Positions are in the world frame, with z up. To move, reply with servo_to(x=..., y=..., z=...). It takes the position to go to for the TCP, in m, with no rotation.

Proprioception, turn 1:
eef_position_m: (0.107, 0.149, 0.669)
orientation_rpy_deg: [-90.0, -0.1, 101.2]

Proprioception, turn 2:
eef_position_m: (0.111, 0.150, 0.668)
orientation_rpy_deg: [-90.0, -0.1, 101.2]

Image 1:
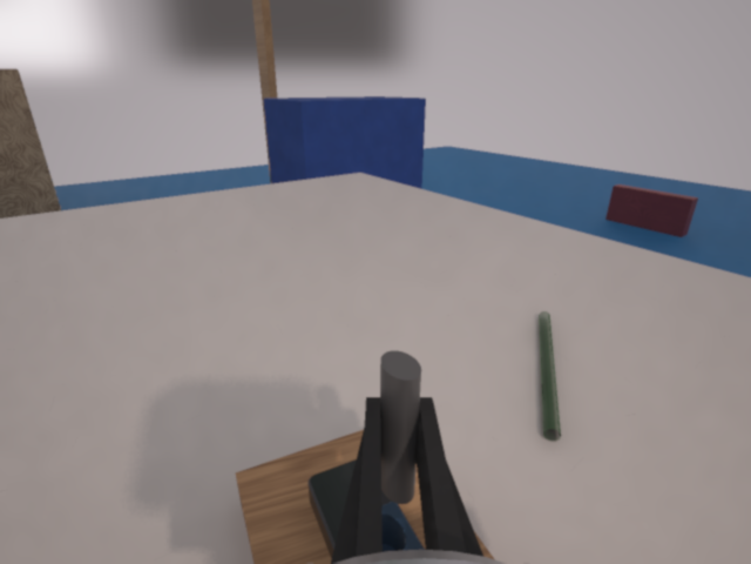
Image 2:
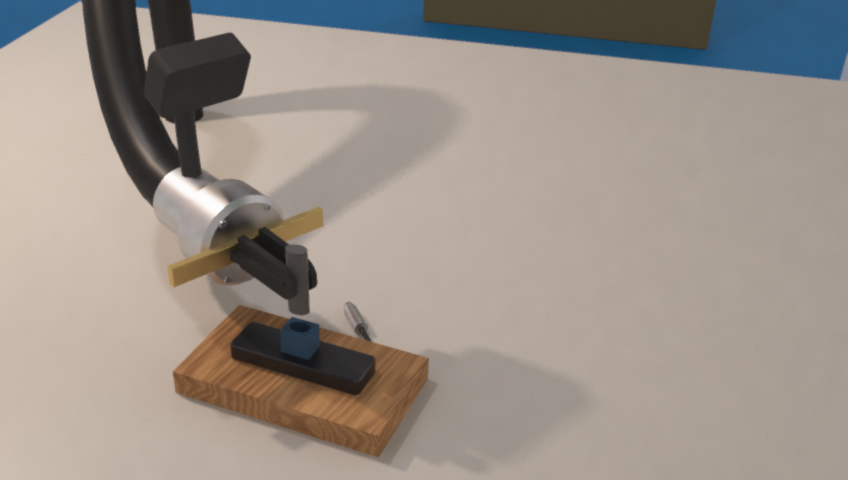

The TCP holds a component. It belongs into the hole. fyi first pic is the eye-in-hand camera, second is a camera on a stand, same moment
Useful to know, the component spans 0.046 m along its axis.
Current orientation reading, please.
[-90.0, -0.1, 101.2]
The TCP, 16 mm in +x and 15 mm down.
servo_to(x=0.127, y=0.150, z=0.653)
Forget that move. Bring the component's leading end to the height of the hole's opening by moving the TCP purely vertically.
servo_to(x=0.111, y=0.150, z=0.651)
